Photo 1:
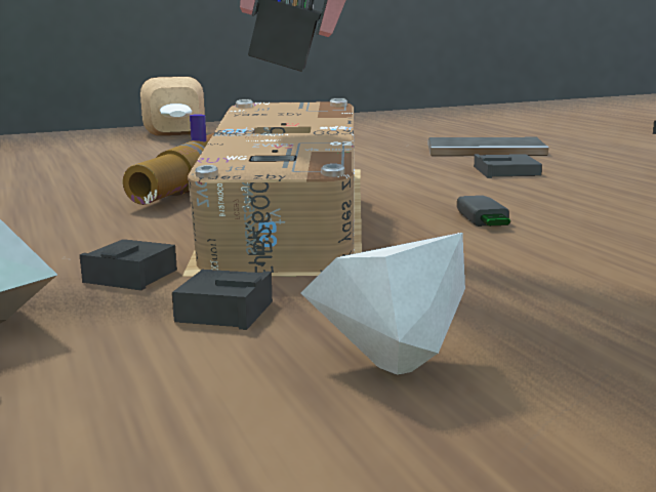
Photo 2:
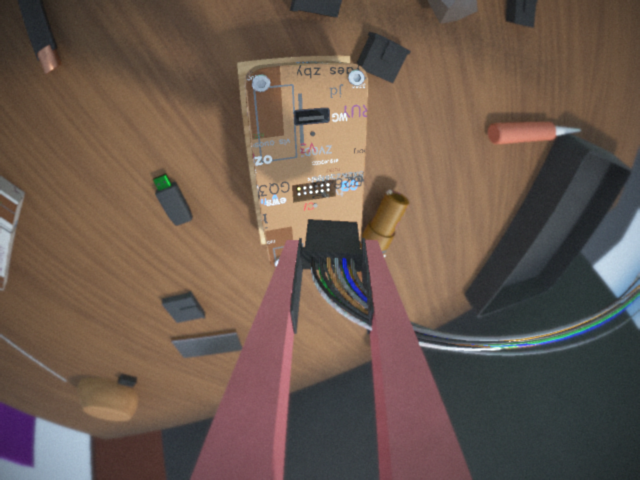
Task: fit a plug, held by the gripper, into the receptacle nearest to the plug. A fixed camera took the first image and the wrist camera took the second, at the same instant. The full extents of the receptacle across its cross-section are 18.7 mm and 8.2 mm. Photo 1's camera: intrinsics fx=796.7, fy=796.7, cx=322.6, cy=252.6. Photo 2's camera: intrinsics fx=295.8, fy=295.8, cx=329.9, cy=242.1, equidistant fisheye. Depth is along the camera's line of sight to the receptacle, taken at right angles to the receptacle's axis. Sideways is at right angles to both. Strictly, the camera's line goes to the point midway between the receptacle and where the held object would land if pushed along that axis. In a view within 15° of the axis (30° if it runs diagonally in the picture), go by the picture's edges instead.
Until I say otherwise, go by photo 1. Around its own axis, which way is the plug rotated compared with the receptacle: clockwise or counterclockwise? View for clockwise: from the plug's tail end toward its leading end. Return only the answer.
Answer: clockwise

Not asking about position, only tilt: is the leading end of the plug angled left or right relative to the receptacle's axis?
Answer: left

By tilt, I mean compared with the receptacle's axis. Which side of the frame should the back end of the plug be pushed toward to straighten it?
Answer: Left

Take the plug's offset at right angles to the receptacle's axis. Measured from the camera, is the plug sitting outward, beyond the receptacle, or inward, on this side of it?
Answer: Outward

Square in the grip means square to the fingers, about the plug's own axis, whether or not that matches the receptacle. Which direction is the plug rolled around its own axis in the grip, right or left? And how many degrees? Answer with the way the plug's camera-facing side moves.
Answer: left, 4 degrees
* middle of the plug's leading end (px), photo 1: [276, 62]
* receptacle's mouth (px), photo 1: [282, 130]
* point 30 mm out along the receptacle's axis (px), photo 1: [277, 35]
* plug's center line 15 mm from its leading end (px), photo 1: [288, 15]
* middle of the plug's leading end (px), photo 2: [332, 228]
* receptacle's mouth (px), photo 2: [314, 190]
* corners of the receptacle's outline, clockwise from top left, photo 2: [291, 185], [336, 179], [336, 196], [293, 202]
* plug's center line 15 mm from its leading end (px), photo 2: [332, 254]
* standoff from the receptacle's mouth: 20.9 mm
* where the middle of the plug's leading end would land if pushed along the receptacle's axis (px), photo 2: [317, 201]
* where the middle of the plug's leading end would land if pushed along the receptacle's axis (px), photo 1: [279, 126]
